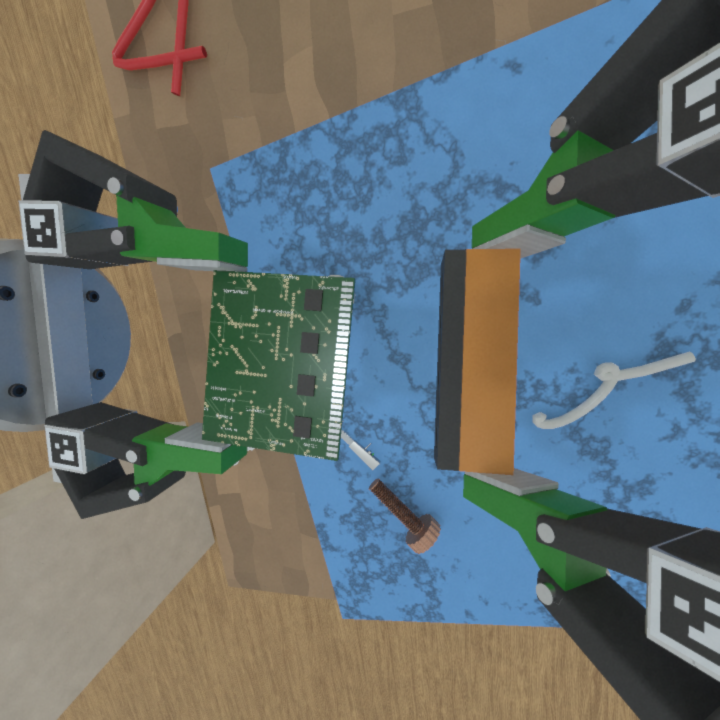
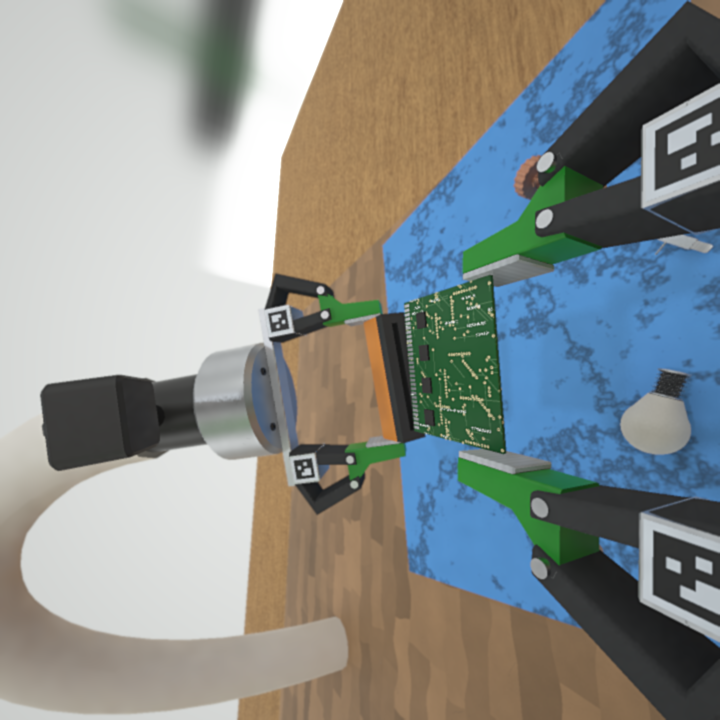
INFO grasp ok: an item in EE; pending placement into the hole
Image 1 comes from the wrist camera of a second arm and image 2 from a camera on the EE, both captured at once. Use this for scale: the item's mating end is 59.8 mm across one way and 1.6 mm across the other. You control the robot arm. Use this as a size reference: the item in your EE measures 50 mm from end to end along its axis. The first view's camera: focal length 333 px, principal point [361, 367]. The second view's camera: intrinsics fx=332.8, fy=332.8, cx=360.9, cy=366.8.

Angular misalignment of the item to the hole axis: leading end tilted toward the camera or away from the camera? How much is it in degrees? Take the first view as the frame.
toward, 2 deg
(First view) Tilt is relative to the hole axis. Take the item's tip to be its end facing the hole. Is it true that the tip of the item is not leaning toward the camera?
No
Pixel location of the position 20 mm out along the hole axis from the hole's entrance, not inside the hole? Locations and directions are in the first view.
[383, 358]
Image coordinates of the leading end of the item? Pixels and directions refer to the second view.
[410, 367]
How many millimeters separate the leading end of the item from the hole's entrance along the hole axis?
31 mm
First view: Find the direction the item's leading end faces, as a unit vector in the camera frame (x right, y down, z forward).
[0.98, 0.10, -0.18]
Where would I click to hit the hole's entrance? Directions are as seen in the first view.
[439, 359]
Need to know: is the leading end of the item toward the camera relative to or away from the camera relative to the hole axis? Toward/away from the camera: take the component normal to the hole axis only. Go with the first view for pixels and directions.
toward
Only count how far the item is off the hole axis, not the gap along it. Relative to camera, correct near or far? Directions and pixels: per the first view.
Far
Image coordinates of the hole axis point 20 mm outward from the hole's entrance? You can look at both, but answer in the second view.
[424, 374]
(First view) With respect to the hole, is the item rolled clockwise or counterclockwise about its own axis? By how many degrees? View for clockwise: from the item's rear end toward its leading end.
clockwise, 3 deg
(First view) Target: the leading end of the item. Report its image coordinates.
[346, 370]
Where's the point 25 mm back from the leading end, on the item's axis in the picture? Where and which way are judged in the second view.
[446, 366]
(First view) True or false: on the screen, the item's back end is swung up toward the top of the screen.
True
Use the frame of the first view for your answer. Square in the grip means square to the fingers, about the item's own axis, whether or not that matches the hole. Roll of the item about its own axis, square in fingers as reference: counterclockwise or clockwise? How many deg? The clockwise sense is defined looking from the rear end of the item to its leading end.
counterclockwise, 8 deg
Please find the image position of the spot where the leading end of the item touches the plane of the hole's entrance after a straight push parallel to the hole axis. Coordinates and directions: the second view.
[380, 371]
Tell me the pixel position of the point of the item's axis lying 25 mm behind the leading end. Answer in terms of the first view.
[275, 363]
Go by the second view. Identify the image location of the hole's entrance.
[403, 376]
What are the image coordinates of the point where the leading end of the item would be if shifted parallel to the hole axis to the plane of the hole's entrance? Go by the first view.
[442, 374]
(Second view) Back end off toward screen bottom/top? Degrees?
Toward screen bottom, 4°
